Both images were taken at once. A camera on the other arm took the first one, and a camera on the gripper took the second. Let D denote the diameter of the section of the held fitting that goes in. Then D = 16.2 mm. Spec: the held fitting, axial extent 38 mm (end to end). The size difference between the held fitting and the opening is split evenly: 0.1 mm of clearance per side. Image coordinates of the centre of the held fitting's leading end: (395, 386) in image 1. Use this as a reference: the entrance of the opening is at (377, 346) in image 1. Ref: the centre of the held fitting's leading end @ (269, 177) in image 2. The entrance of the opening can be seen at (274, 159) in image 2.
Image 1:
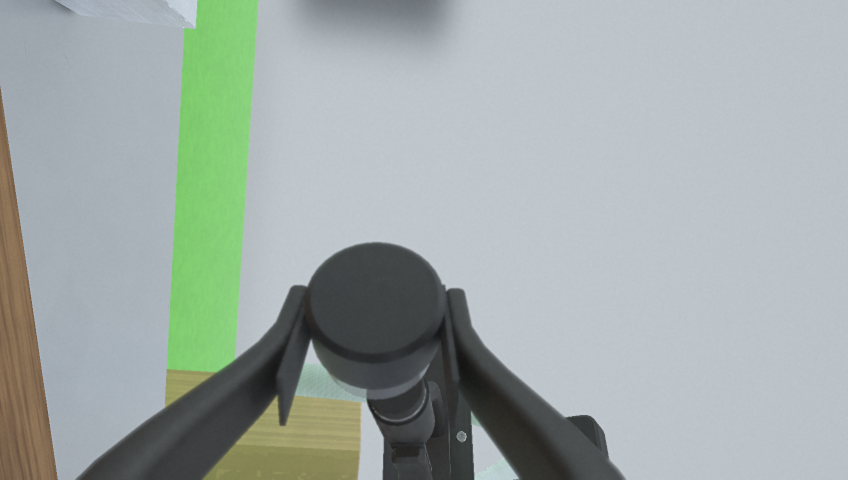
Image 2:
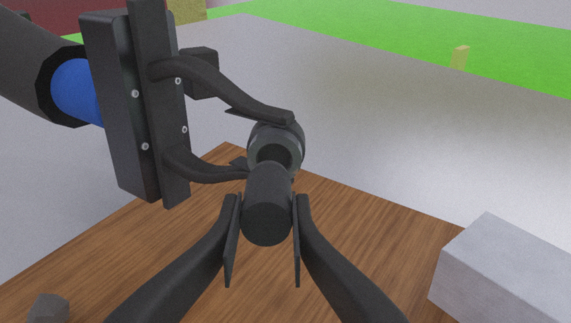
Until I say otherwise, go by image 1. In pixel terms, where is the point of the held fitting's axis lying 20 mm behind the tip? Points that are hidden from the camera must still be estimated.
(402, 407)

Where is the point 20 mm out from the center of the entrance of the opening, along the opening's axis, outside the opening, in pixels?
(379, 379)

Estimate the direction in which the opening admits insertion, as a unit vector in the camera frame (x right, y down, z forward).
[0.04, -0.60, -0.80]

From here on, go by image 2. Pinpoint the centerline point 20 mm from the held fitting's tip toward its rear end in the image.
(267, 199)

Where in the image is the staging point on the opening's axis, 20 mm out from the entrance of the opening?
(270, 181)

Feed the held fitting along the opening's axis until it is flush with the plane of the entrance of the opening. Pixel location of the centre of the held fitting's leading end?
(273, 151)

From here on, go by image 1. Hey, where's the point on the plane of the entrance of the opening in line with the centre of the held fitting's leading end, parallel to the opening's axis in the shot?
(395, 346)

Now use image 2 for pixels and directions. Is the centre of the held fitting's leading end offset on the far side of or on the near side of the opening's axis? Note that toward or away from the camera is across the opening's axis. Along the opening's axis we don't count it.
near side

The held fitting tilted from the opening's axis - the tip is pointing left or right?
left

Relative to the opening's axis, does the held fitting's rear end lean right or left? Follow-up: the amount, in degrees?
2.4° right

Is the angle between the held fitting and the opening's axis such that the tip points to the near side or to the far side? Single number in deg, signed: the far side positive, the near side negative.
+7.1

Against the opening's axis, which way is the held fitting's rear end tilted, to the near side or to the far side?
near side

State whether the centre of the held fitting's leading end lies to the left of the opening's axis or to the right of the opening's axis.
left

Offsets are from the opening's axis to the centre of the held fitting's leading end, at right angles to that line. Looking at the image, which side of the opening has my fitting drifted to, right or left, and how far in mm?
Left, 0.9 mm
